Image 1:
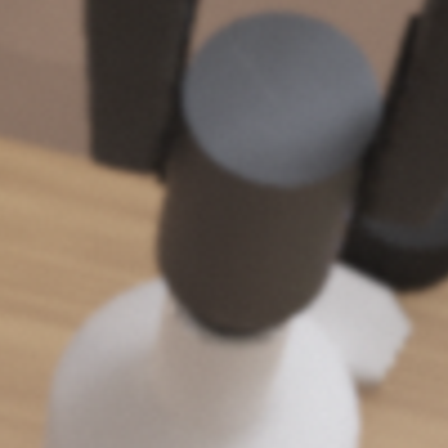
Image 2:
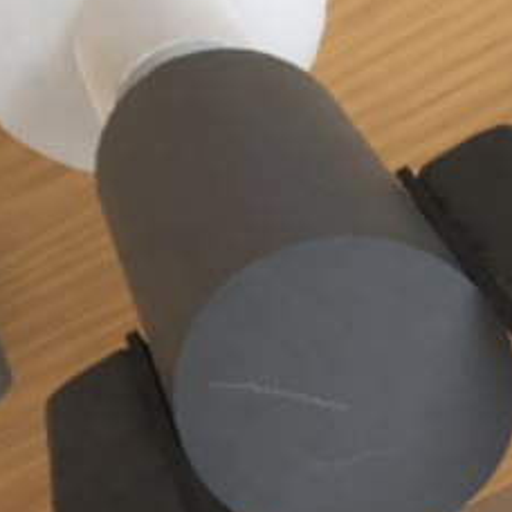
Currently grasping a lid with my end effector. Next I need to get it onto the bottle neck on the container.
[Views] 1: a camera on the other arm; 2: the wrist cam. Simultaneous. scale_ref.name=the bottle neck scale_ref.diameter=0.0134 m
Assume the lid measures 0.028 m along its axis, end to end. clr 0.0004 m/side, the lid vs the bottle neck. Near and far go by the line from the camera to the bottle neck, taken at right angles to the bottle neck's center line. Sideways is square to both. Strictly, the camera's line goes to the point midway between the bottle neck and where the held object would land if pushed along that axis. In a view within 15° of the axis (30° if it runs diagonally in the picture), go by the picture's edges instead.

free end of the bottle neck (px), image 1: (234, 289)
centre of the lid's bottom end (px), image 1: (243, 251)
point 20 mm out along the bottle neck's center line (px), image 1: (258, 189)
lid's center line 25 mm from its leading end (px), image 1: (277, 117)
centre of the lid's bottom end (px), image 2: (225, 169)
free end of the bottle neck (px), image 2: (200, 124)
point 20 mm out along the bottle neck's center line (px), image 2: (268, 250)
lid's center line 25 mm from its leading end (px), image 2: (327, 360)
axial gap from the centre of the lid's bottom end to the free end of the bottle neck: 7.9 mm
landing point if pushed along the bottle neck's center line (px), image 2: (201, 124)
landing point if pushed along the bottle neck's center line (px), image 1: (234, 289)

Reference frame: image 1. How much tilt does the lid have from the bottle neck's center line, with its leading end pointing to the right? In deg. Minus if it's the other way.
0

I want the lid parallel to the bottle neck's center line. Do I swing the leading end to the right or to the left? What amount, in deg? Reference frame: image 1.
0 deg
